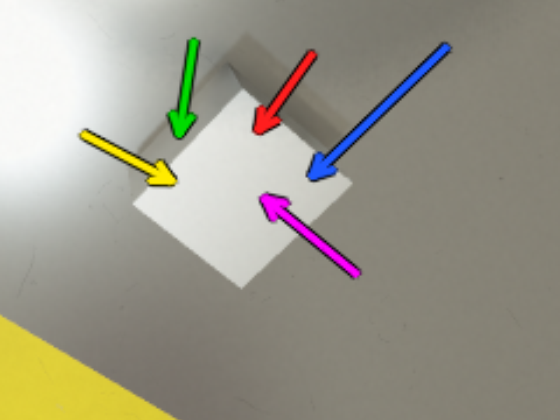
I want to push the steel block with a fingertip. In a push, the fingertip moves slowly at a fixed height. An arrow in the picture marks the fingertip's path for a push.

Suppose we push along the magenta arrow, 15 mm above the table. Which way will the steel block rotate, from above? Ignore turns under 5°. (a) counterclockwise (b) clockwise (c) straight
c
